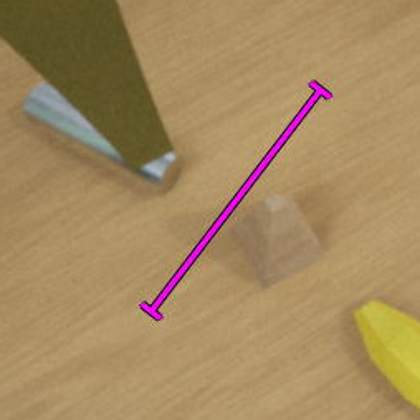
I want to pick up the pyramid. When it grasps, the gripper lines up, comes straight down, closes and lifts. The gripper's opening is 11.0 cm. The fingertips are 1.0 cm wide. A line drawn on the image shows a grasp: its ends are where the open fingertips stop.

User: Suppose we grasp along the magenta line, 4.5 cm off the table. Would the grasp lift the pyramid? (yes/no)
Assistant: no
